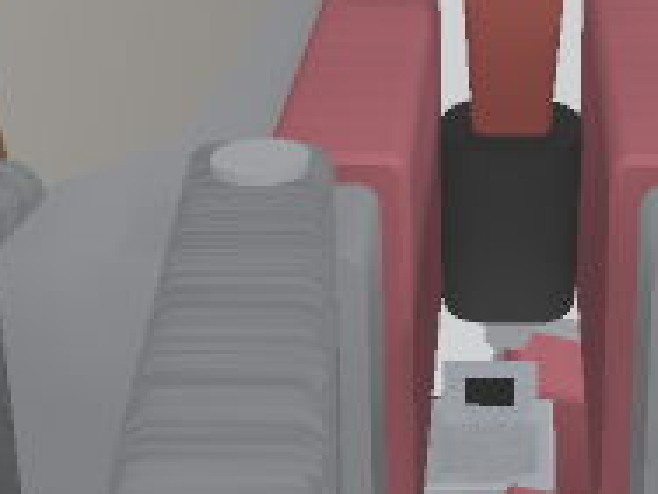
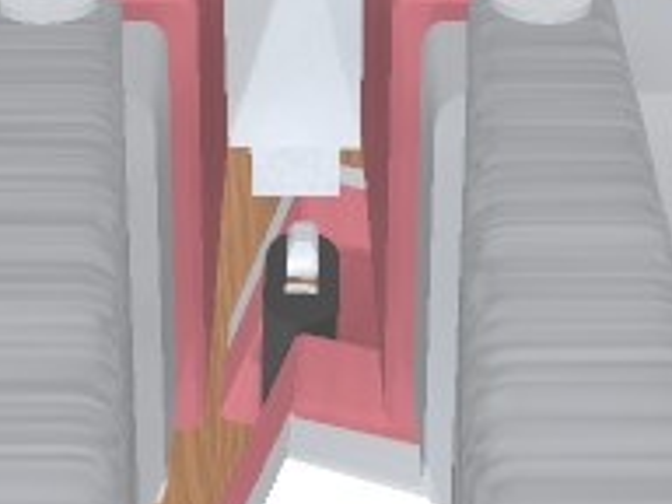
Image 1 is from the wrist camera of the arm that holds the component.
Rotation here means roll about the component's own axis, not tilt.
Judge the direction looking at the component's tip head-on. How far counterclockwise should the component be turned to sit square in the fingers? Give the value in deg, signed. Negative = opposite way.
0.0

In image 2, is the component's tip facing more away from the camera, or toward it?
Toward
